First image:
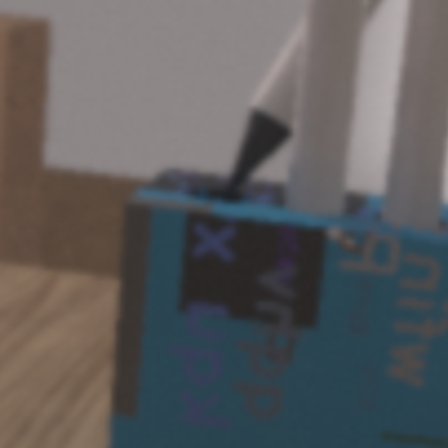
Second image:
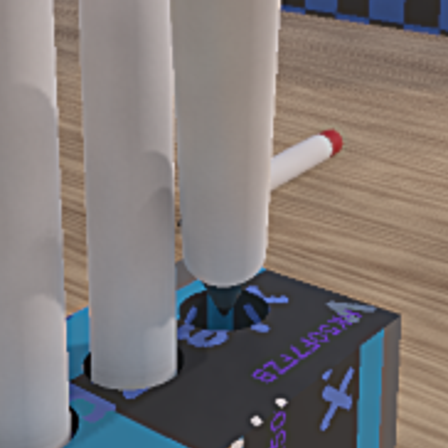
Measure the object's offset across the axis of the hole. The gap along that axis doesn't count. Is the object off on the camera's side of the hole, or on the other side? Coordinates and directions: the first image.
the other side
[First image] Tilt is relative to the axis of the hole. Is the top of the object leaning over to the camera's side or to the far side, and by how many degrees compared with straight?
To the far side, 18 degrees.
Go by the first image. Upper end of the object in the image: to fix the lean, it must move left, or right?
left
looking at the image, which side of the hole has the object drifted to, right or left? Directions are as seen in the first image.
right
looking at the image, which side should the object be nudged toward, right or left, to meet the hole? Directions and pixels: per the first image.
left
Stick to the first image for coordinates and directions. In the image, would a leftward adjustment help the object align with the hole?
Yes
